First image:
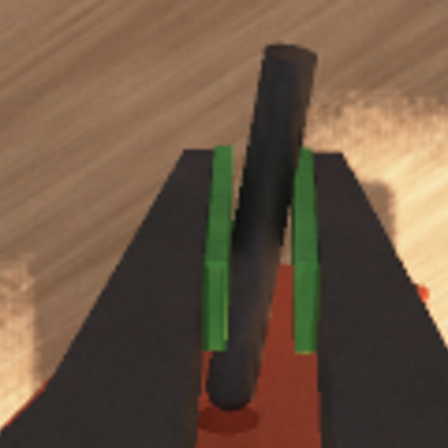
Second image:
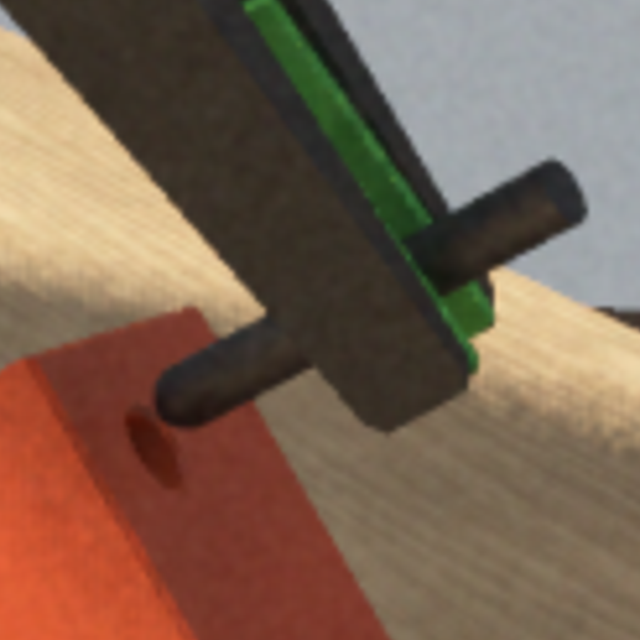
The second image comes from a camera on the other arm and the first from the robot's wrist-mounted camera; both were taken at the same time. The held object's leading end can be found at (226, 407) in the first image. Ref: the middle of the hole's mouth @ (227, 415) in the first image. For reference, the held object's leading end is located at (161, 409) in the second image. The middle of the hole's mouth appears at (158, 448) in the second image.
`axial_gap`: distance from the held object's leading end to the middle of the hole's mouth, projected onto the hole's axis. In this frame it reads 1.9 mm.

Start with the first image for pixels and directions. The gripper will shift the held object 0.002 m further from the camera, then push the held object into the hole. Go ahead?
Not yet. Swing the held object's back end 10° to the left, pivoting on its tip. Then make that move, and guide it straight in.
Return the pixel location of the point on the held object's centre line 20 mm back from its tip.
(265, 195)
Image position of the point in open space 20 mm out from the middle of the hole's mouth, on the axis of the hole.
(225, 204)
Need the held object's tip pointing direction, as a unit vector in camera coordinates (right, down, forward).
[-0.15, 0.93, 0.34]
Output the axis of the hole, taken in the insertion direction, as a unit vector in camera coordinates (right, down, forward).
[0.02, 0.94, 0.34]
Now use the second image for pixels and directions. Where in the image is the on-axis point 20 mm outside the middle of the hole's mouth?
(408, 293)
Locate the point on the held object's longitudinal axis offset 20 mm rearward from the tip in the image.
(403, 278)
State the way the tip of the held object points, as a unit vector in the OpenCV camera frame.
[-0.75, 0.42, 0.51]
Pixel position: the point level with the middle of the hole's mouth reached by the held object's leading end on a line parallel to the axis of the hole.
(138, 424)
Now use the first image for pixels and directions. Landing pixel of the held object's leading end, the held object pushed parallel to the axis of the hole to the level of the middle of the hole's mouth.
(227, 427)
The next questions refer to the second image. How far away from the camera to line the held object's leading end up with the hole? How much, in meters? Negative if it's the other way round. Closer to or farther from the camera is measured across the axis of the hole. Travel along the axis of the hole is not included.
0.001
